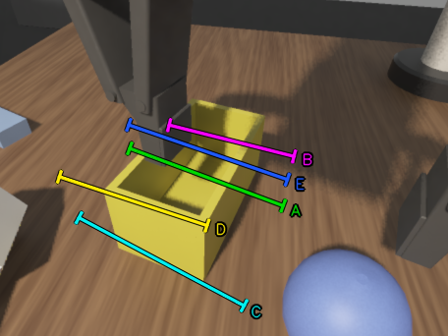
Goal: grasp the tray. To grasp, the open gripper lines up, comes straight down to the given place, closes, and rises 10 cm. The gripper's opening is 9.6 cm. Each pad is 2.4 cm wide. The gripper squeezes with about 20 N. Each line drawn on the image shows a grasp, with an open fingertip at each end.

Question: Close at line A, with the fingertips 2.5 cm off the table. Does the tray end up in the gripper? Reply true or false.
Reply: true
